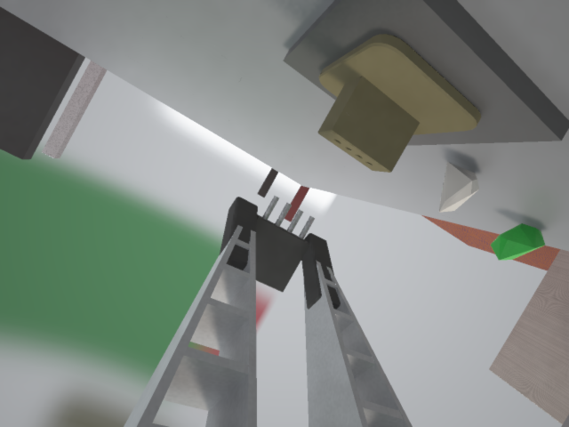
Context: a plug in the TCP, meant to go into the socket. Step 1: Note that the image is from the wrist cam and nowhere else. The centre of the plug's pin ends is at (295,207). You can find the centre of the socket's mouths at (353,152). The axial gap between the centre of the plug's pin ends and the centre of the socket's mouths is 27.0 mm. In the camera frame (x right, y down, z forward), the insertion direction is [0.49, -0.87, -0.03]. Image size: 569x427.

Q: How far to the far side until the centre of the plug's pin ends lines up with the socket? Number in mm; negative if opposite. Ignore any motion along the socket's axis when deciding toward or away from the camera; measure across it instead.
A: 4

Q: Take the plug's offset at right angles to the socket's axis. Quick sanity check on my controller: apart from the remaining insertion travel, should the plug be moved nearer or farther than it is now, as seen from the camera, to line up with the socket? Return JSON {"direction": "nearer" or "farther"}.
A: {"direction": "farther"}

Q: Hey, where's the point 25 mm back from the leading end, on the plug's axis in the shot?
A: (260,269)

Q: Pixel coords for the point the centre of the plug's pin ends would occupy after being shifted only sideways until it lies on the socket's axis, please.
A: (316,218)

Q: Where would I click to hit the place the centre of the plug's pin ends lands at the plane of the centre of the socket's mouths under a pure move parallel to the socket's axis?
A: (333,139)

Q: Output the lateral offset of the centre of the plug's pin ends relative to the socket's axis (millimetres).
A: 9 mm
